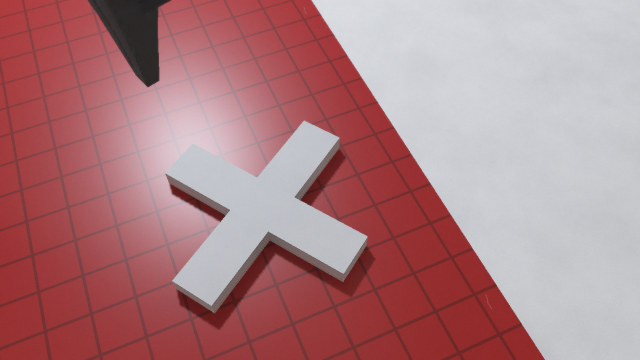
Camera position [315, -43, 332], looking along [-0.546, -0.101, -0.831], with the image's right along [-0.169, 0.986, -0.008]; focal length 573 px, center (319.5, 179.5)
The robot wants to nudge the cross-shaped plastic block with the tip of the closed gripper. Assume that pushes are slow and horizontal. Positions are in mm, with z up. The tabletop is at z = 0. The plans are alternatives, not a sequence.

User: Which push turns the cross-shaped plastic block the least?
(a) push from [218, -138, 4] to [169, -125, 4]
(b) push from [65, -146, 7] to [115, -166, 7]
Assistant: (a)

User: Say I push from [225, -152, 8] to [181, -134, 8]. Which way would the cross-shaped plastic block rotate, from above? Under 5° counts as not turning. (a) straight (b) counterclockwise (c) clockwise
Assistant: a

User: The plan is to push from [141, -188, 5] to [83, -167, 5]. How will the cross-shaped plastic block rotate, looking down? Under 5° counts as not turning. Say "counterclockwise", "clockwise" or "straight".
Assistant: clockwise

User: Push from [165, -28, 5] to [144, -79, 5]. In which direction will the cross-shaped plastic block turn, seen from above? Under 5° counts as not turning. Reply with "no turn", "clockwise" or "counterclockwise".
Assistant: no turn

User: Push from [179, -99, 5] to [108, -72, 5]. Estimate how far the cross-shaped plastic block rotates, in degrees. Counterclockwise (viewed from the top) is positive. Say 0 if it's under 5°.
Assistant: 38

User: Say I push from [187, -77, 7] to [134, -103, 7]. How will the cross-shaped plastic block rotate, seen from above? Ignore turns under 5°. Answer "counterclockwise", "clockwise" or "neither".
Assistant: counterclockwise

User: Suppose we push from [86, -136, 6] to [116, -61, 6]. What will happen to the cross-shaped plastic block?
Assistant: It slides, and turns clockwise by about 45° (seen from above).

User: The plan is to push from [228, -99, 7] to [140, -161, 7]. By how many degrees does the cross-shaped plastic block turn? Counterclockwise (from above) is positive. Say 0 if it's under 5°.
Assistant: -41

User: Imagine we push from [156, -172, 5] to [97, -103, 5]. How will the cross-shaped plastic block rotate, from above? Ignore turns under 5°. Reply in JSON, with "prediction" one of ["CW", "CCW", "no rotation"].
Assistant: {"prediction": "CW"}

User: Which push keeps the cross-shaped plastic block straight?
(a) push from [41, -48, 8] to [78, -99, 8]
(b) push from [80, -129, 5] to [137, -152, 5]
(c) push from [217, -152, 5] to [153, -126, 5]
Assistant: (c)
